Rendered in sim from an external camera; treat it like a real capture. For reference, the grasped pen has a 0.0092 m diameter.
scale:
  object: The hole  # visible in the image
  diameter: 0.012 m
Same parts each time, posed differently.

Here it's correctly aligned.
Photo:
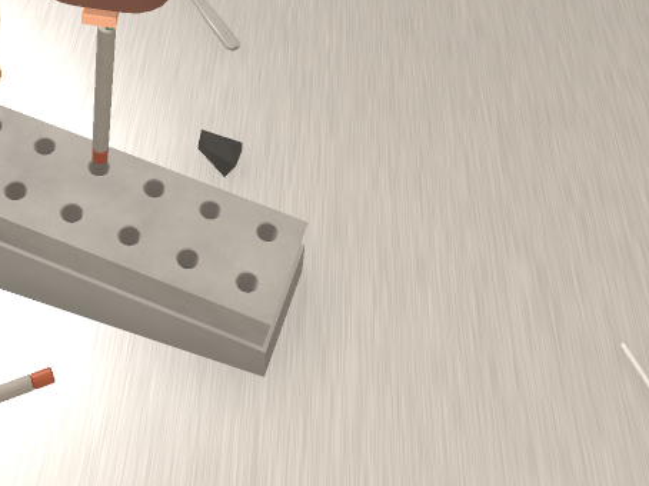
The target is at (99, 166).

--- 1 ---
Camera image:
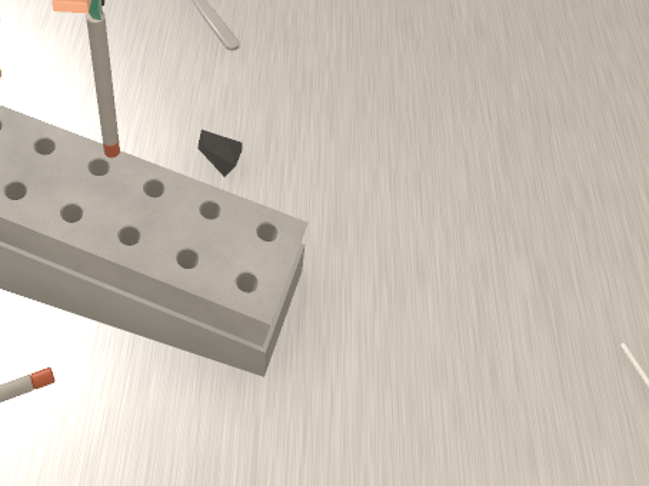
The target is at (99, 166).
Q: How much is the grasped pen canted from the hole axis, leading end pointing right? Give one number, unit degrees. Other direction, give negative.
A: 6.6
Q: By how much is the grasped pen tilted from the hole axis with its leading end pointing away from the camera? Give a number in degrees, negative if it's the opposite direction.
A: -0.6
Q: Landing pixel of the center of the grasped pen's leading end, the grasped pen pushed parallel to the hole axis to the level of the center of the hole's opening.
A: (111, 164)

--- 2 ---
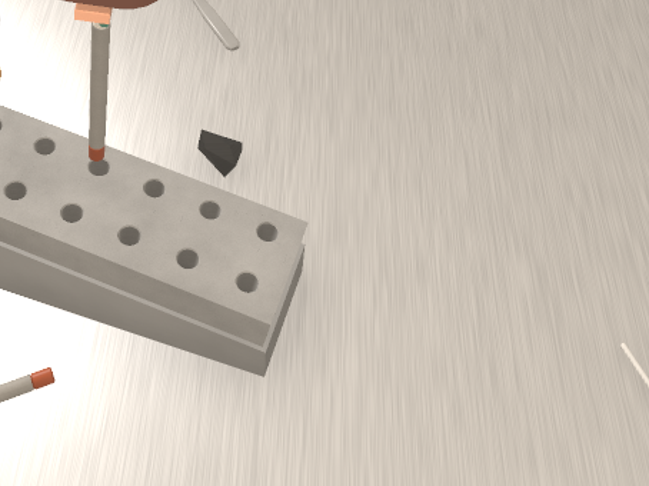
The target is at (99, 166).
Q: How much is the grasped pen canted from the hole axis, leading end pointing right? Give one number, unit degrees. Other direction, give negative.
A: 0.4
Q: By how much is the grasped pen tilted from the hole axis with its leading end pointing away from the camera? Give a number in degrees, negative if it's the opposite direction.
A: 0.4
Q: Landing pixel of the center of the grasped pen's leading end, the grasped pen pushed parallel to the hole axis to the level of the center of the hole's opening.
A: (95, 166)

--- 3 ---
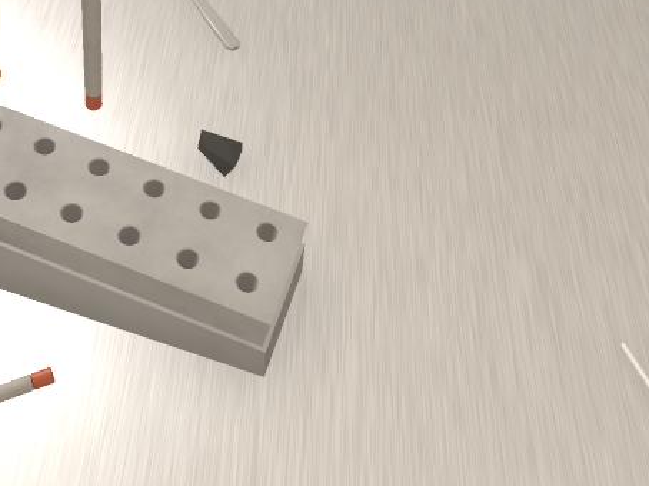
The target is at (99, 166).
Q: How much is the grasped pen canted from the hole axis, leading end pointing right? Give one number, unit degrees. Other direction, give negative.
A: 2.3
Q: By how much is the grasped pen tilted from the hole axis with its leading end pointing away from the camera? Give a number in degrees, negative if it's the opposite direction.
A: 1.1
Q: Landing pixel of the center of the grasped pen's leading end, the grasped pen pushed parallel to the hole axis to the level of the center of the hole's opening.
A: (91, 165)

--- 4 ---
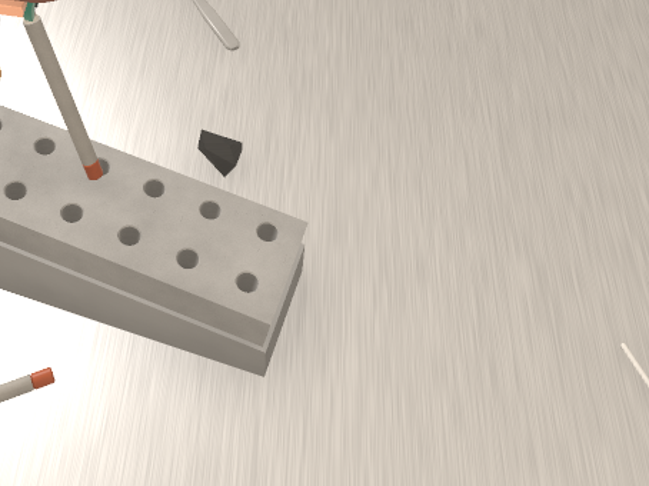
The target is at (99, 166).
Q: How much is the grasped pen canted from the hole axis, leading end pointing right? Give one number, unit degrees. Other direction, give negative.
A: 19.4
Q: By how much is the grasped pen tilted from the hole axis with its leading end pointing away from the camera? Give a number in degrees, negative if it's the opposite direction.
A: -13.9
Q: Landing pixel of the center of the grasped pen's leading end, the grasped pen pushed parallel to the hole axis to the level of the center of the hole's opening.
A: (95, 177)

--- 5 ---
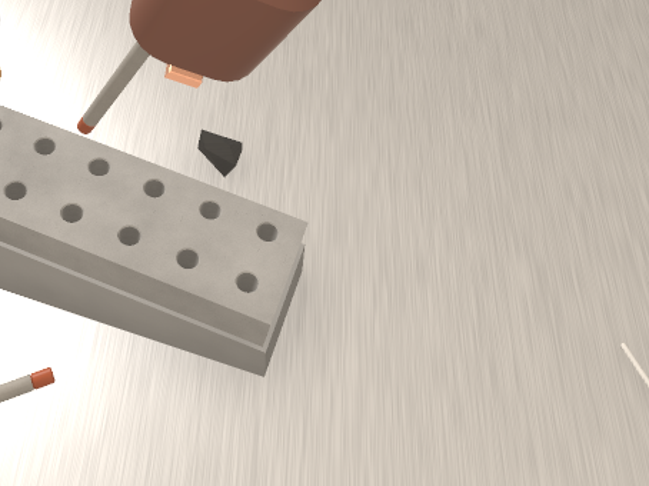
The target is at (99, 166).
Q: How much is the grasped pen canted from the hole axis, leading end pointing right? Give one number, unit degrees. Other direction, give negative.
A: -16.2
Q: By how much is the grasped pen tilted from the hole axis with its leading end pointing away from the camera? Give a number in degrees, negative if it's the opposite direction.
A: 13.7
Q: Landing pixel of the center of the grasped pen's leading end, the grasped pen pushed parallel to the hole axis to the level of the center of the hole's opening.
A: (83, 152)

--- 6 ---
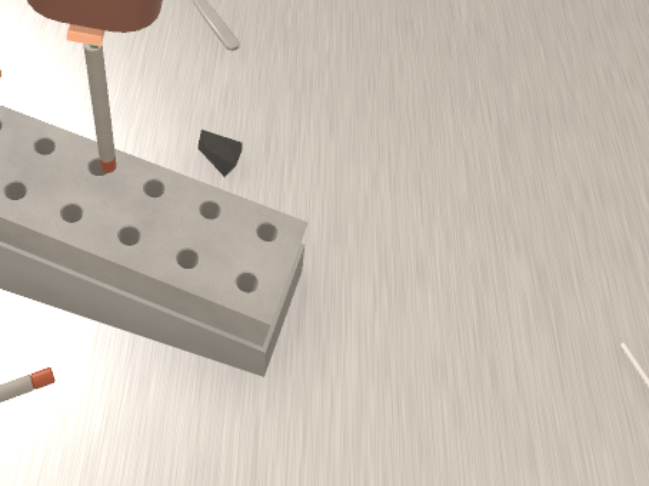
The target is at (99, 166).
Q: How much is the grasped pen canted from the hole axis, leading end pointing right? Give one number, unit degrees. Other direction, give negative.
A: 6.1
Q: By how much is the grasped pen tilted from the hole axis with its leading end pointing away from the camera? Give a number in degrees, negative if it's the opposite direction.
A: 2.5
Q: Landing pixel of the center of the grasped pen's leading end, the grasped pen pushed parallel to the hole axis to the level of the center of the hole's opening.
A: (108, 168)
